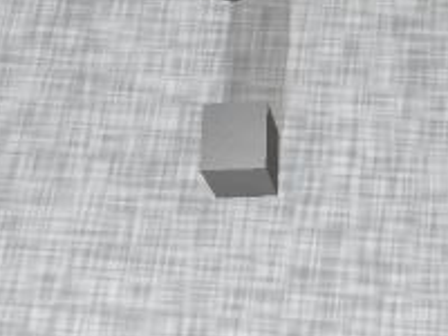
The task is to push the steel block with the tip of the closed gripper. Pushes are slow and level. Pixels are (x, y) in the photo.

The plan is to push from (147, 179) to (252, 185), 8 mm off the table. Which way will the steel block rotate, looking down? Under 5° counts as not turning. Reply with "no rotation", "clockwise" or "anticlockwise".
anticlockwise
